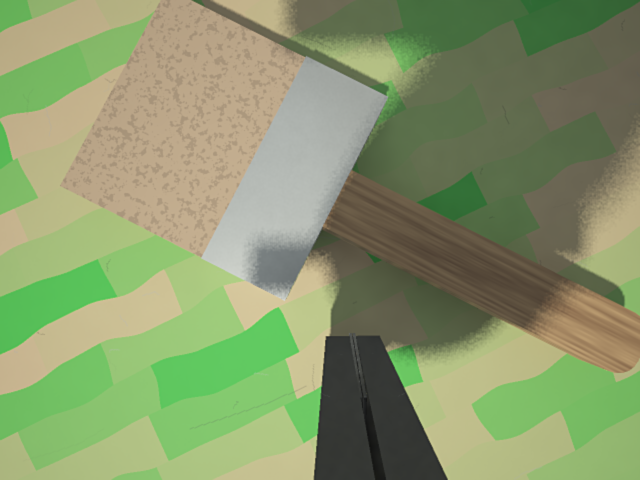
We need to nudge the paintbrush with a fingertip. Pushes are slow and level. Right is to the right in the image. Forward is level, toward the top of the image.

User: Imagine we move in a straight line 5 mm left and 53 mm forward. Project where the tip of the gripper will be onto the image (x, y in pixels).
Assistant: (334, 168)

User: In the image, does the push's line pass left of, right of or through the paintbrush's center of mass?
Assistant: Right of it

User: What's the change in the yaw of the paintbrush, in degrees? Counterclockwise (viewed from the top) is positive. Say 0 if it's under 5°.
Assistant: 15
